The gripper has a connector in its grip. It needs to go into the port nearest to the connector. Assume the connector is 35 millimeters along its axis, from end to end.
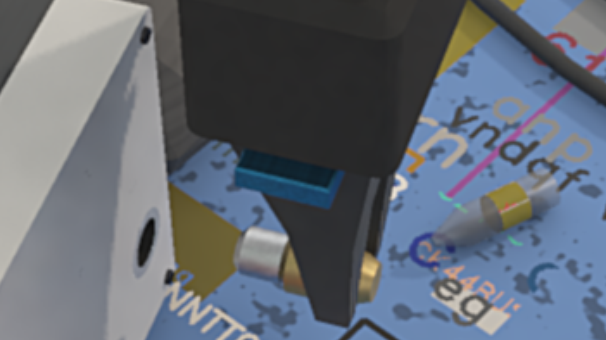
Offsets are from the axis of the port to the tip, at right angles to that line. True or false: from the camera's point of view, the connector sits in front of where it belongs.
False
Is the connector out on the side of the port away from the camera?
Yes
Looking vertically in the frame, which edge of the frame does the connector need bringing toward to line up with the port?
The bottom edge
